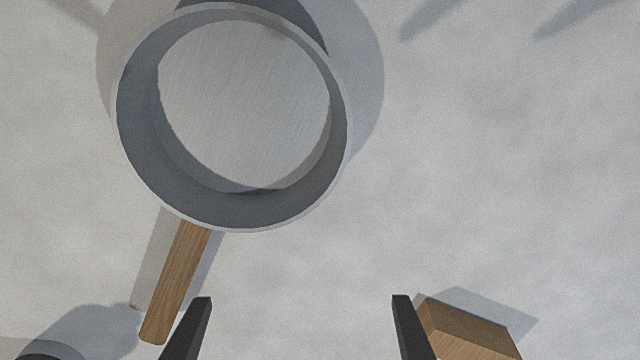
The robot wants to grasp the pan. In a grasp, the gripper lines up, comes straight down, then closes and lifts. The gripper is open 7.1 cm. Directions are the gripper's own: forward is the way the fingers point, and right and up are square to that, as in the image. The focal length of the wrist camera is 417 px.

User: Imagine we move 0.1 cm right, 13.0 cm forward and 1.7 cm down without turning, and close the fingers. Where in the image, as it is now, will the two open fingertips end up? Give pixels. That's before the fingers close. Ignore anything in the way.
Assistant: (260, 188) and (363, 187)

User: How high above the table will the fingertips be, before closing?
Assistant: 1.8 cm

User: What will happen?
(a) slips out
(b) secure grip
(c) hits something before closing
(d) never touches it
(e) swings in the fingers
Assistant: e
